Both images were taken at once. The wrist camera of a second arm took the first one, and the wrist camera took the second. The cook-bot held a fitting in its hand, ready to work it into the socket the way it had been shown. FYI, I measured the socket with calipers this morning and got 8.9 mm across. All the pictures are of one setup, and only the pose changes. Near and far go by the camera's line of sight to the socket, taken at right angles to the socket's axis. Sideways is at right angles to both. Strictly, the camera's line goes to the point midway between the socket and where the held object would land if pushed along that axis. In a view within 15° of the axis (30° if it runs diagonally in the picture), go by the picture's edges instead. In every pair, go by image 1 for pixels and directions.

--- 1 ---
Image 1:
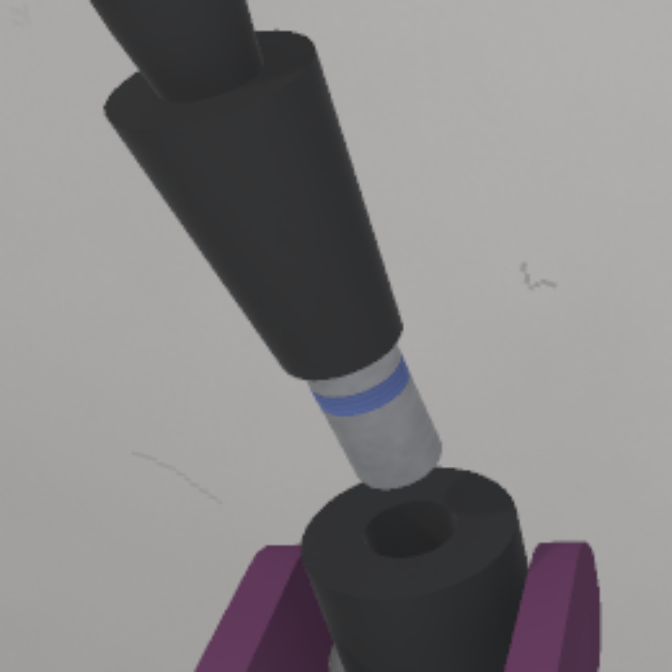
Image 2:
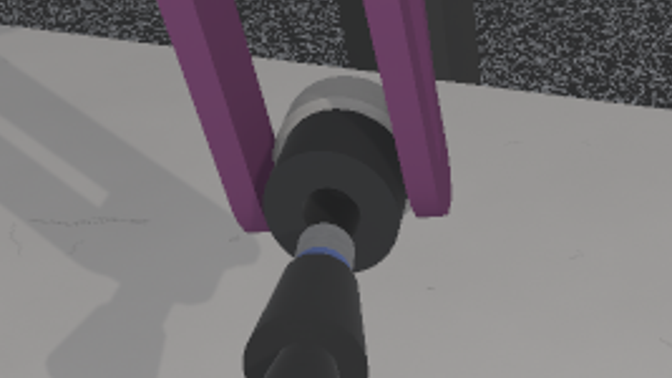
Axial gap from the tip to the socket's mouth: 6.6 mm

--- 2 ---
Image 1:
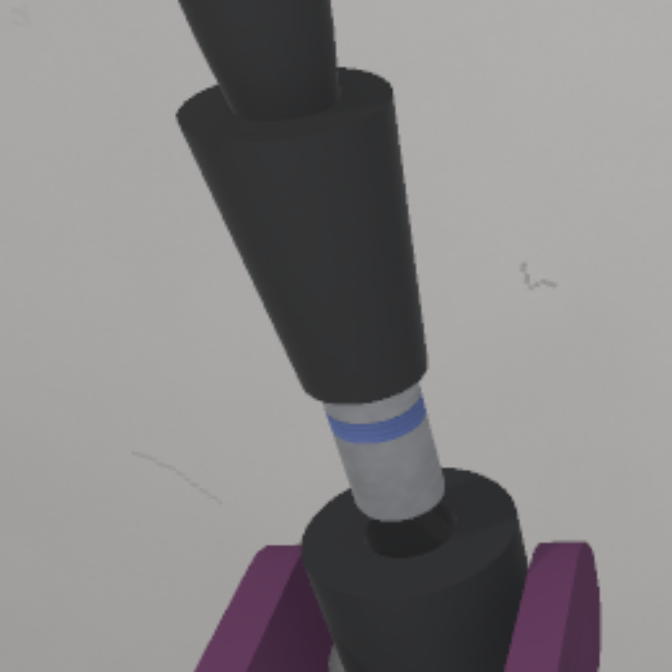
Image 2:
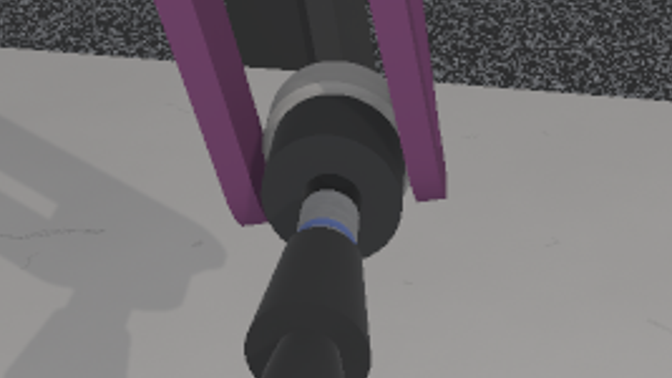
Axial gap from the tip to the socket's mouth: 3.9 mm

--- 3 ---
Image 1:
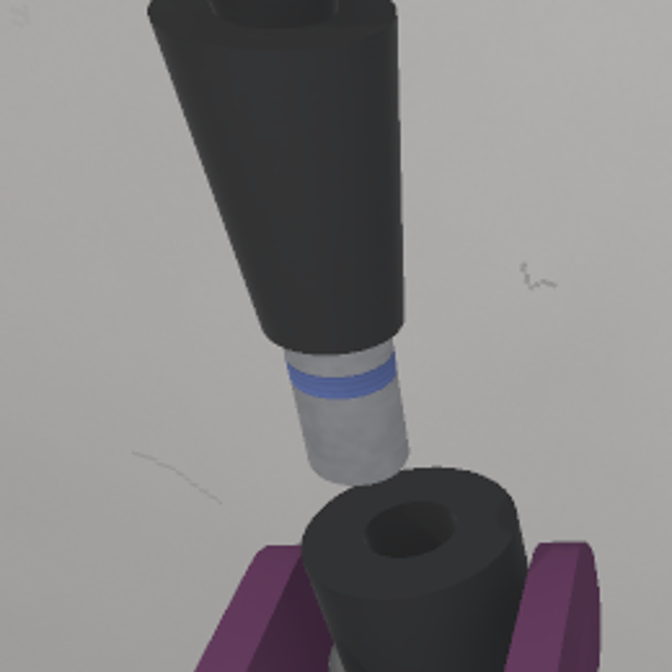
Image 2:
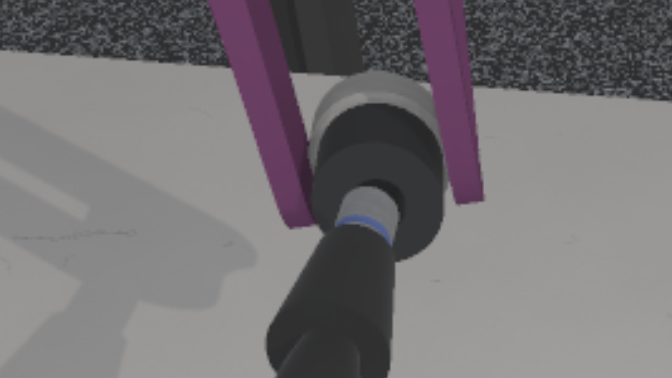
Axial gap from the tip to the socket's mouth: 11.9 mm
